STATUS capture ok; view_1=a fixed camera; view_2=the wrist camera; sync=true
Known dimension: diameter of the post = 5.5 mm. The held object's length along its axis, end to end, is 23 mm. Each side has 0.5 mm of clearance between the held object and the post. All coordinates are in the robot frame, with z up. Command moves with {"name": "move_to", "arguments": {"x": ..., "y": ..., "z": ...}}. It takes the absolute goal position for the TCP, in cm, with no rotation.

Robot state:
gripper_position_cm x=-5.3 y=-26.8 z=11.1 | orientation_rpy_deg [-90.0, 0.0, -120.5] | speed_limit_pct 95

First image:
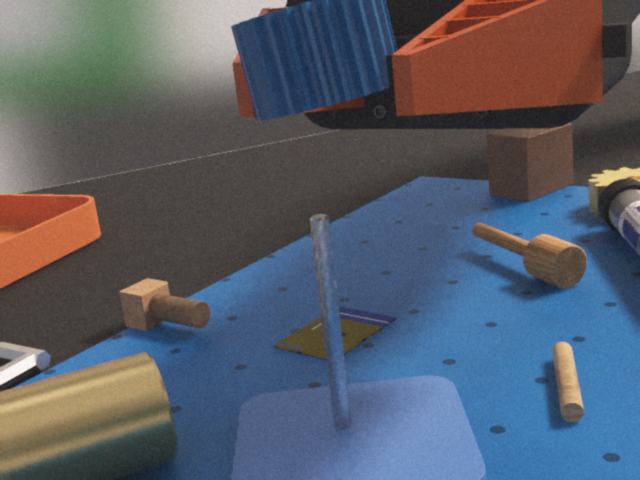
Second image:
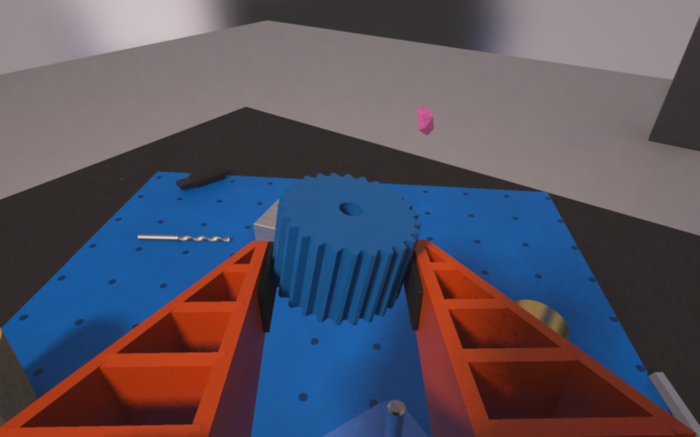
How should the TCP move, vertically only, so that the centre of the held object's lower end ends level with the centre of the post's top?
{"name": "move_to", "arguments": {"x": -5.3, "y": -26.8, "z": 7.5}}
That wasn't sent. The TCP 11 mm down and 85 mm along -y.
{"name": "move_to", "arguments": {"x": -5.3, "y": -35.3, "z": 10.0}}
